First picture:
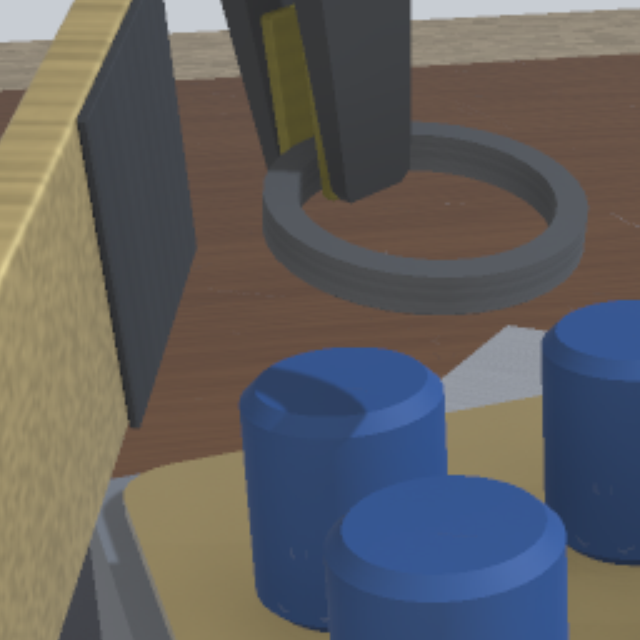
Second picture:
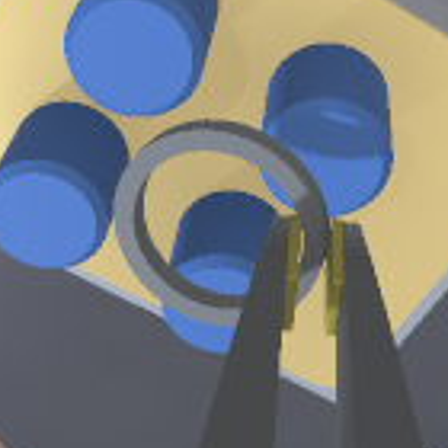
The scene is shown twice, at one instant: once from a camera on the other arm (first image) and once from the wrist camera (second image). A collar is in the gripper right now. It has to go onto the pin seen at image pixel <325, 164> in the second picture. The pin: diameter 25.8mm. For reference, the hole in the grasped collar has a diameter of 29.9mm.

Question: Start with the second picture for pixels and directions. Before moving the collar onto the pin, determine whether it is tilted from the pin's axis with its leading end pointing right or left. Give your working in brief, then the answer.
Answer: Leading end at [225, 220]
10 mm back along its center line: [207, 247]
If it were straight, that would be at [219, 251]
The difference has a component of 12.8 px left
At about 6.09 px/mm, that's 12.8 / 6.09 = 2.1 mm
Its tail end leans asin(2.1 / 10) = 12° that way, so its leading end points right
=> right
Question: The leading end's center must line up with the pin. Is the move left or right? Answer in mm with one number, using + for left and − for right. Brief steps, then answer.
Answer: Leading end at [225, 220], pin at [325, 164]
Gap along the axis ≈ 23.7 mm
Pushed straight on, it lands at [236, 155]
Its miss has a component of 89.1 px left
Scale that way ≈ 5.26 px/mm
Offset = 89.1 / 5.26 = 16.9 mm
=> -16.9
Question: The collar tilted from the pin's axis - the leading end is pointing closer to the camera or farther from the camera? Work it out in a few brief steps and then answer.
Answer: Leading end at [225, 220]
10 mm back along its center line: [207, 247]
If it were straight, that would be at [219, 251]
The difference has a component of 2.6 px closer to the camera
At about 5.09 px/mm, that's 2.6 / 5.09 = 0.5 mm
Its tail end leans asin(0.5 / 10) = 3° that way, so its leading end points farther from the camera
=> farther
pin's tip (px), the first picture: [341, 380]
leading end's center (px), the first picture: [424, 230]
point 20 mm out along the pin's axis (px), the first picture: [331, 230]
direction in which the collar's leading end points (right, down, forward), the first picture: [-0.12, 0.86, 0.50]
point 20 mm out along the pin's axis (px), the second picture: [323, 219]
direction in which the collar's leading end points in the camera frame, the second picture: [0.26, -0.50, 0.83]
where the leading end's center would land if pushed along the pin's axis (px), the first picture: [433, 416]
